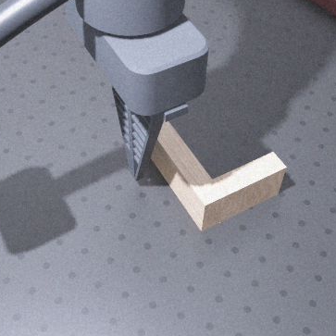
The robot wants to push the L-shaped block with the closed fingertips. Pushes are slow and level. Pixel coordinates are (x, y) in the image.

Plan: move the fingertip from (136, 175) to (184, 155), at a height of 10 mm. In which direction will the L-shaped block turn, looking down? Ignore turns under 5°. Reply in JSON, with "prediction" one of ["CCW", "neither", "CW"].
{"prediction": "CW"}
